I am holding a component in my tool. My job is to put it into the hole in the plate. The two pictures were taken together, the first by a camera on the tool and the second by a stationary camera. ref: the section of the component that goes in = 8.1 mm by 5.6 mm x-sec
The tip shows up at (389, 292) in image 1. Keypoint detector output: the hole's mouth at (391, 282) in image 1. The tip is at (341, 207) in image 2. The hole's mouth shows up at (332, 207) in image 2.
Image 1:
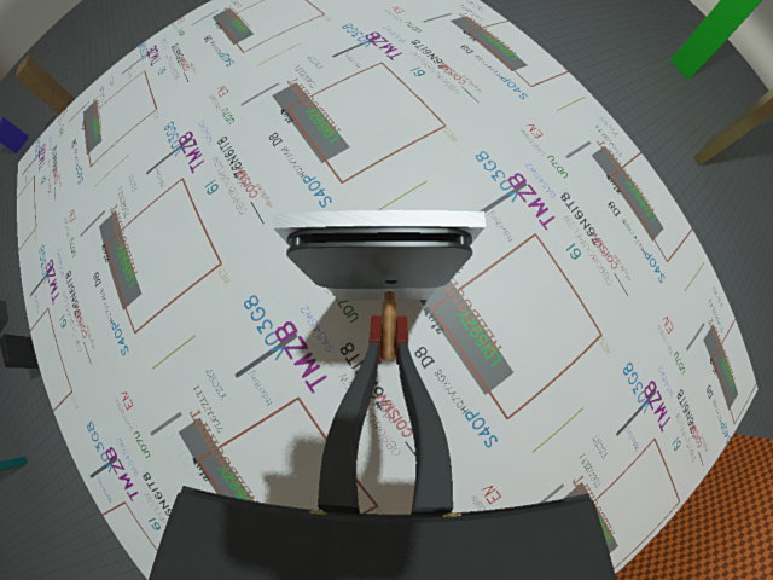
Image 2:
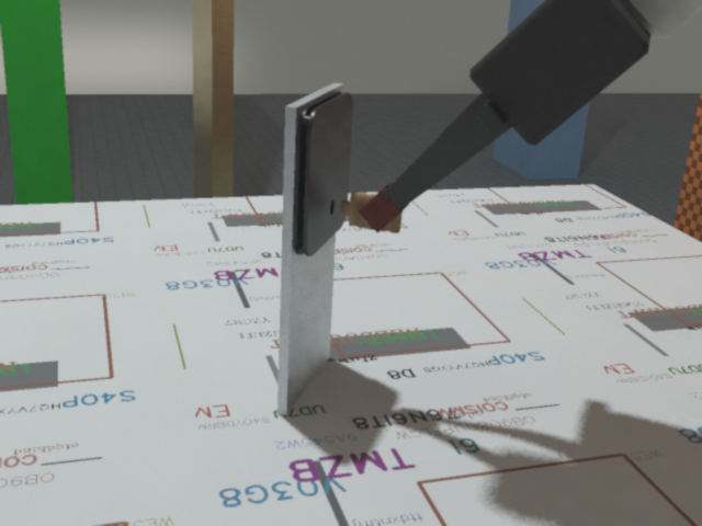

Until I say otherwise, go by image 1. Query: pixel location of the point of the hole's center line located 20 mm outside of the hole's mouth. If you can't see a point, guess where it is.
(391, 322)

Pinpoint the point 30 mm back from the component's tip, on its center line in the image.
(388, 354)

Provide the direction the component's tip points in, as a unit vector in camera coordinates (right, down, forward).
[0.02, -0.98, 0.18]

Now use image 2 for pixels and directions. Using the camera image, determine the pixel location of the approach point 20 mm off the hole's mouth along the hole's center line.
(368, 212)

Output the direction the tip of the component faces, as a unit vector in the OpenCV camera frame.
[-0.95, -0.16, 0.28]

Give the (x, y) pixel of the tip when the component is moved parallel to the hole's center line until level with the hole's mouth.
(331, 205)

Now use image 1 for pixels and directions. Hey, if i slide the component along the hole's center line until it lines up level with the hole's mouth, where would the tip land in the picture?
(389, 281)

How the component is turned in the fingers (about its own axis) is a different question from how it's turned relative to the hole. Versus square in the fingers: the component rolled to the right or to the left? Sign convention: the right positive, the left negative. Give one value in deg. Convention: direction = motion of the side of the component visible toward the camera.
0

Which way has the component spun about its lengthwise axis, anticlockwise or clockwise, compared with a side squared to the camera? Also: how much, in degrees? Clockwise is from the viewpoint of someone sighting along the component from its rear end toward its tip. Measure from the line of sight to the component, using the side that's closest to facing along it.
Unclear from this view: somewhere between 26 degrees clockwise and 9 degrees anticlockwise. I'd look again from closer, or from another side.
